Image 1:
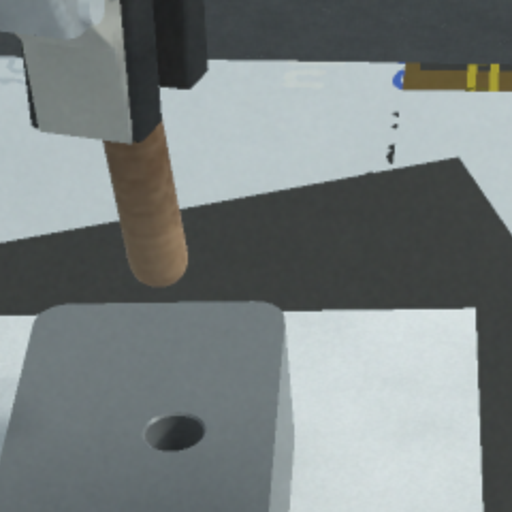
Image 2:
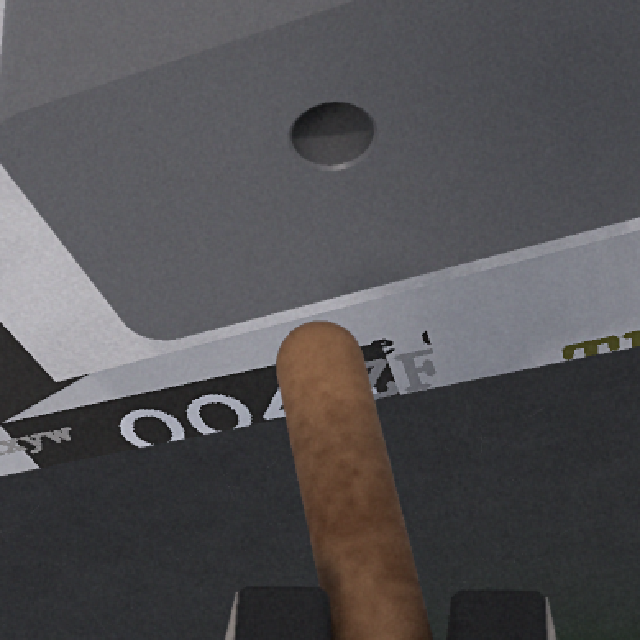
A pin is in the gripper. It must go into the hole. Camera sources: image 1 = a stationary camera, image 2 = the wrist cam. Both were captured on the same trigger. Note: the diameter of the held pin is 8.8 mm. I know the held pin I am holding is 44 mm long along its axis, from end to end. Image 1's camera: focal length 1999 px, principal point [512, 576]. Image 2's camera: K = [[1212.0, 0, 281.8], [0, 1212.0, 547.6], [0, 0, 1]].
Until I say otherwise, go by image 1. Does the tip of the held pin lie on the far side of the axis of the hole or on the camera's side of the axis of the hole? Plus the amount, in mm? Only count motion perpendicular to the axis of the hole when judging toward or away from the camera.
Far side, 3.6 mm
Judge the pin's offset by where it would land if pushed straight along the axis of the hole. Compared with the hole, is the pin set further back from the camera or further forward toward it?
Further back
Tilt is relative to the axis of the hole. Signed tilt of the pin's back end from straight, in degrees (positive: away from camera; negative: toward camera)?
-6°
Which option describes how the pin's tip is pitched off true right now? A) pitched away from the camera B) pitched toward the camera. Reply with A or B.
A
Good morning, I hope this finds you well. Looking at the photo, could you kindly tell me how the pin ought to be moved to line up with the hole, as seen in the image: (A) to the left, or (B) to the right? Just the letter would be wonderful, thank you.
A
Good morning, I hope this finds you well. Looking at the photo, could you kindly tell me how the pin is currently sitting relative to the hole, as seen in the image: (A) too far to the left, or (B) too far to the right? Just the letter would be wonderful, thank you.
B
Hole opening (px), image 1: [174, 431]
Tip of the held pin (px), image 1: [162, 279]
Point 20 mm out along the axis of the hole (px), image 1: [159, 327]
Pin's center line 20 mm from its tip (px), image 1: [141, 173]
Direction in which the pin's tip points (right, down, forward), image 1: [0.02, 0.65, 0.76]
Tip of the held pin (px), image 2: [312, 331]
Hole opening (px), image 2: [332, 137]
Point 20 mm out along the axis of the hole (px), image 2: [345, 278]
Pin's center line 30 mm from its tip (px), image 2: [371, 594]
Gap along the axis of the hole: 26.1 mm
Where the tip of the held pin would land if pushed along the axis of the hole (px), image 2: [298, 142]
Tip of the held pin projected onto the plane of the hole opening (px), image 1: [180, 416]
